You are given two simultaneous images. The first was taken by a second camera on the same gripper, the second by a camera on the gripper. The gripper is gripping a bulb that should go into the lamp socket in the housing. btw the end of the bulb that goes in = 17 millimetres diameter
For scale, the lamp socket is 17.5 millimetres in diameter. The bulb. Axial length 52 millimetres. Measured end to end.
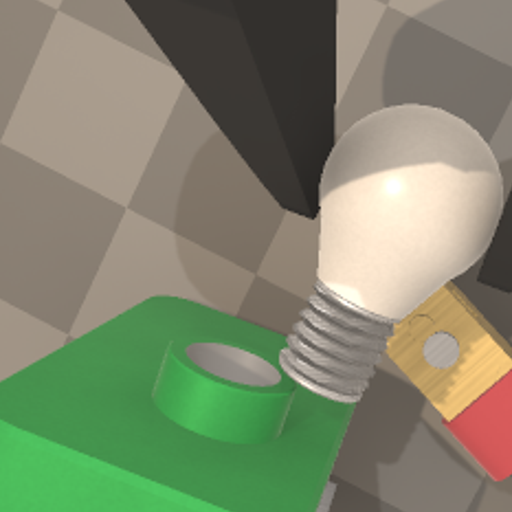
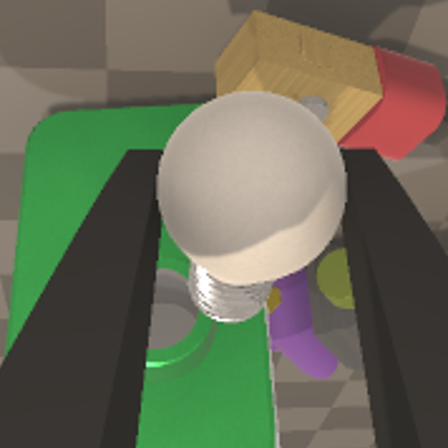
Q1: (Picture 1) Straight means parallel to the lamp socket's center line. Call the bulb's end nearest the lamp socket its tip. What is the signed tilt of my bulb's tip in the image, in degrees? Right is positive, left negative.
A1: -7°
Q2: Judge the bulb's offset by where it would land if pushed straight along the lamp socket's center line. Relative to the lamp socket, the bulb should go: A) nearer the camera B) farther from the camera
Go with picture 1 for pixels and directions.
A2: A
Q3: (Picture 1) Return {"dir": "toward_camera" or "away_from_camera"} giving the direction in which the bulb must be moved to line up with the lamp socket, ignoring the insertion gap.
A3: {"dir": "toward_camera"}
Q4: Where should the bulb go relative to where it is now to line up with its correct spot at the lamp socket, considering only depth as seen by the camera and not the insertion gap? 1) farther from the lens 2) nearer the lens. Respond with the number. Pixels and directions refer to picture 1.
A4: 2
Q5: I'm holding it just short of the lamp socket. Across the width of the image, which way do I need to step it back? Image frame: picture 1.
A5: To the left.
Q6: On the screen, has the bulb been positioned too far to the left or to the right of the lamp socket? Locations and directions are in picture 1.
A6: It has been positioned too far to the right.
